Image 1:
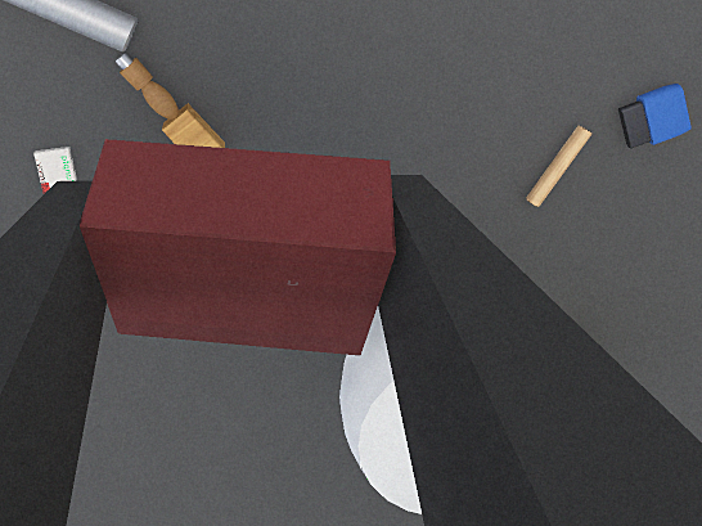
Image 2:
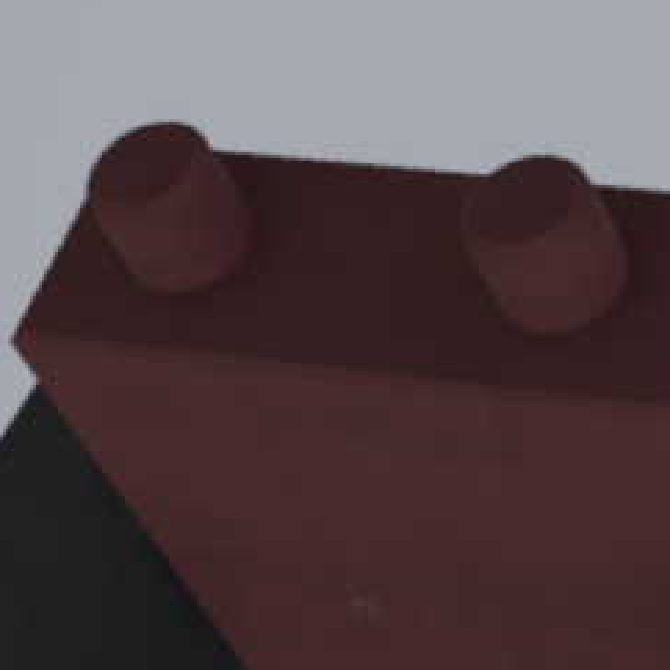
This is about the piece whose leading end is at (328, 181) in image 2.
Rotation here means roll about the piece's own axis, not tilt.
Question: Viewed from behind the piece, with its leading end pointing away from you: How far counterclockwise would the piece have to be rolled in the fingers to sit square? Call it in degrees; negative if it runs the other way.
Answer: +6

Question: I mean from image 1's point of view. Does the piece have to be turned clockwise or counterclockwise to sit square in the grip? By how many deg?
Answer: Counterclockwise, 6°
